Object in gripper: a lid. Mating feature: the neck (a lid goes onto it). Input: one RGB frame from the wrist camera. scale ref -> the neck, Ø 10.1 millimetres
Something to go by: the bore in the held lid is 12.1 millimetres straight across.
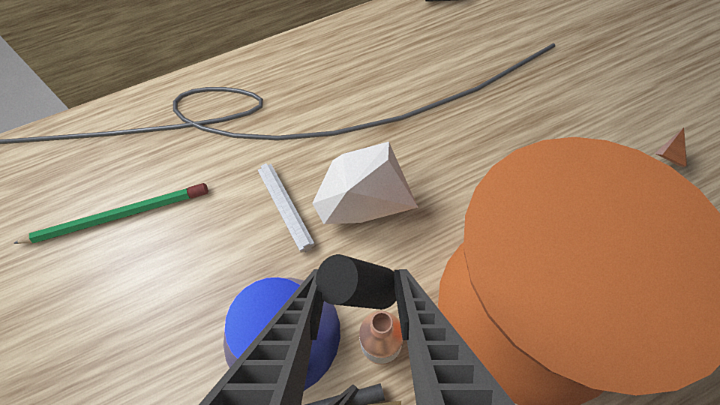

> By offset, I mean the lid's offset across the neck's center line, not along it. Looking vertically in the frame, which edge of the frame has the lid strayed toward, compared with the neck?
The top edge

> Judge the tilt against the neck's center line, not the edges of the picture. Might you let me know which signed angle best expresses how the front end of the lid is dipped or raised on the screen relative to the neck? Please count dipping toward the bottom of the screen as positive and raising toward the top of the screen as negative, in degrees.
-10°

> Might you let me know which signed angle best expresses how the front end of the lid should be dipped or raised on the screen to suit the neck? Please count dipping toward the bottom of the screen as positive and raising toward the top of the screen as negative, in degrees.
+10°

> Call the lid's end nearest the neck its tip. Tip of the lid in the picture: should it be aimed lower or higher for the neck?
lower

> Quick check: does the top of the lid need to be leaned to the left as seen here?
No.

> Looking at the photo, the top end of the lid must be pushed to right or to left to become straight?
right
